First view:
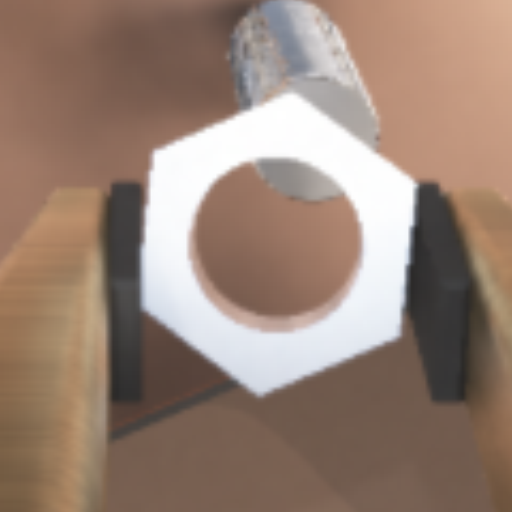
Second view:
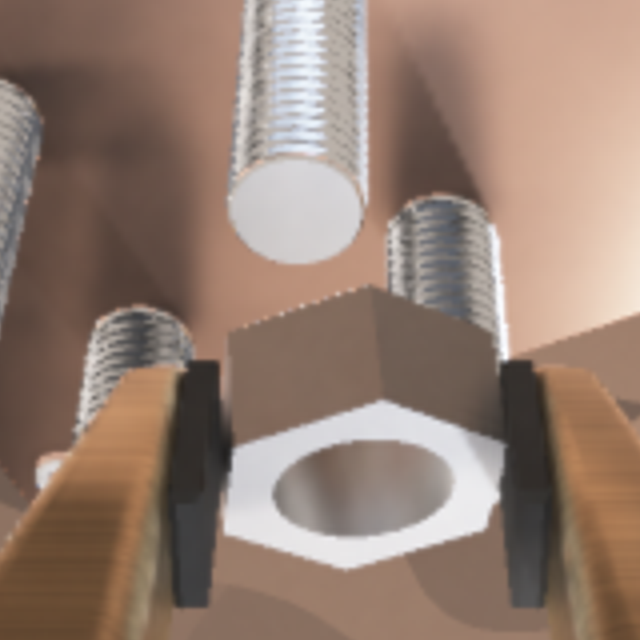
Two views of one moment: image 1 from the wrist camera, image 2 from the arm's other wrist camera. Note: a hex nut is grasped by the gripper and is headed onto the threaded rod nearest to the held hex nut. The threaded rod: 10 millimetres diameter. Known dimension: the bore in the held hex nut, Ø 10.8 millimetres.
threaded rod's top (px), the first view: x=314, y=140
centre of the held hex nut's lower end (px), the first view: x=277, y=234
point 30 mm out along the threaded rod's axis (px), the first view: x=356, y=271
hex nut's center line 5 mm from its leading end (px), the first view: x=276, y=239
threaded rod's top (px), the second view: x=296, y=212
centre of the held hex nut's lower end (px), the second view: x=352, y=372
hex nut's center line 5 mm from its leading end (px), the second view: x=359, y=440
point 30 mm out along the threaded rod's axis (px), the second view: x=284, y=526
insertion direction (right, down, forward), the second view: [0.00, -0.60, 0.80]
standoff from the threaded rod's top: 18.3 mm
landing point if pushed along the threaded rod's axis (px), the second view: x=352, y=196
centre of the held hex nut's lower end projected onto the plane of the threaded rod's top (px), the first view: x=261, y=159

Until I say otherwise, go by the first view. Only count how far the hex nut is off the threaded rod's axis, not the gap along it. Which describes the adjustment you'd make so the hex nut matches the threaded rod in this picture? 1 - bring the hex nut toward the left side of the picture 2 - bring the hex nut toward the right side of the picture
2

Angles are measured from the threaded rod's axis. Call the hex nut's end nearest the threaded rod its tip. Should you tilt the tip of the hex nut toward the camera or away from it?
toward

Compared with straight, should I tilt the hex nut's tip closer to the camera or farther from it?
Closer to the camera.

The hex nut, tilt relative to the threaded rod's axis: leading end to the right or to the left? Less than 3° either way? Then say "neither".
neither

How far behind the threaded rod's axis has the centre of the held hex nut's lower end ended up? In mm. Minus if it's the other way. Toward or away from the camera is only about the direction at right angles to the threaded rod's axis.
0.3

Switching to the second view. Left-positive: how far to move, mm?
3.8 mm

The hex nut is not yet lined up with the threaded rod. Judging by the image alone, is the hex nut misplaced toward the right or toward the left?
Toward the right
